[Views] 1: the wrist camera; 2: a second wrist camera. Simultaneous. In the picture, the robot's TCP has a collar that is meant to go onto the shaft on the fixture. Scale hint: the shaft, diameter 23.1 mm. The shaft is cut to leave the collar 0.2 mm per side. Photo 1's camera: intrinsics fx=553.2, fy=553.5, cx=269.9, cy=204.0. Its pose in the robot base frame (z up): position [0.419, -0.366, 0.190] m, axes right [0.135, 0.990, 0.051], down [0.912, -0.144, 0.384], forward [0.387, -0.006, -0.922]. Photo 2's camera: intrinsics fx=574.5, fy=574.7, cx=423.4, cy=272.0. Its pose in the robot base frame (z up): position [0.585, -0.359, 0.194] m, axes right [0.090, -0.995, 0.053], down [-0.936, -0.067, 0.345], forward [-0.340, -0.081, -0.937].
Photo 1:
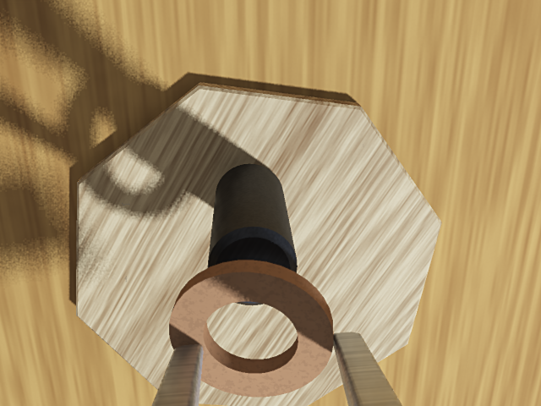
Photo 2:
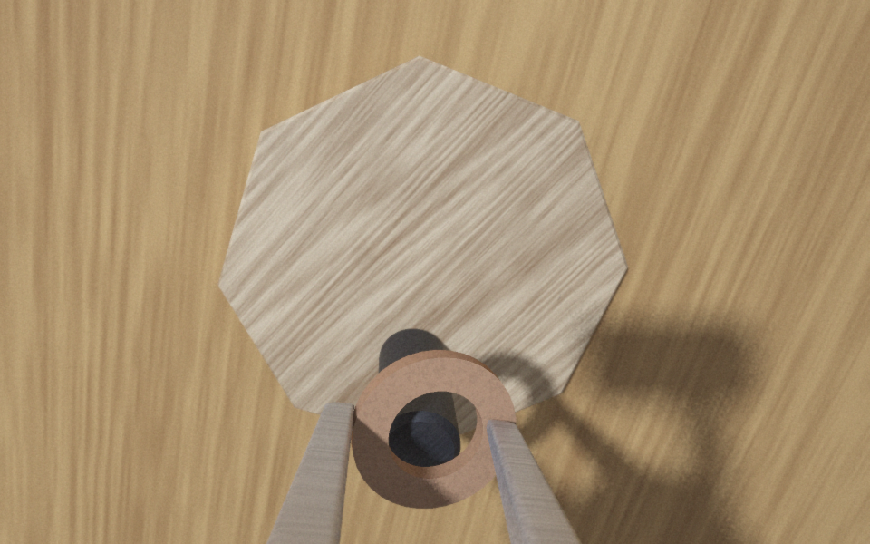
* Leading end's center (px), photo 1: (252, 325)
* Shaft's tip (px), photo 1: (252, 271)
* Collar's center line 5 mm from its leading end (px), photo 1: (250, 339)
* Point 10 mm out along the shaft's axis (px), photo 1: (253, 291)
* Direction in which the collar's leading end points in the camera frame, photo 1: [0.08, -0.49, 0.87]
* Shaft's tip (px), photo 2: (418, 452)
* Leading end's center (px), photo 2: (431, 425)
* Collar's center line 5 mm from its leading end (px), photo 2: (436, 435)
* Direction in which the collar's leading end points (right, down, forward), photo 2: [-0.21, -0.25, 0.94]
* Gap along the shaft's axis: 5.5 mm
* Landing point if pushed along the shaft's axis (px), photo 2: (430, 412)
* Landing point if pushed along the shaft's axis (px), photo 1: (252, 313)

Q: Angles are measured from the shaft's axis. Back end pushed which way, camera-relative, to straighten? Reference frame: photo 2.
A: Away from the camera.

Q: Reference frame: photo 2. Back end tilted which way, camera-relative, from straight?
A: Toward the camera.

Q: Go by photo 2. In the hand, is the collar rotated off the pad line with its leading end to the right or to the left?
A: Left

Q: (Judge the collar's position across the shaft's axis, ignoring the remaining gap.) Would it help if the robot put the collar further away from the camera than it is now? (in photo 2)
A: Yes

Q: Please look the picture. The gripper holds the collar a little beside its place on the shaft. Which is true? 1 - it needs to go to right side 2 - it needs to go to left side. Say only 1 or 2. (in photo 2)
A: 2

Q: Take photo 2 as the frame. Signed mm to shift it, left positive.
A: 4.0 mm

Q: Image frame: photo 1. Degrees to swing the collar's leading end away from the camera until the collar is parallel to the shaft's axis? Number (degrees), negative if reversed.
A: 7

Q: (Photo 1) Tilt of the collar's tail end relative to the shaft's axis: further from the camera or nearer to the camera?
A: Further
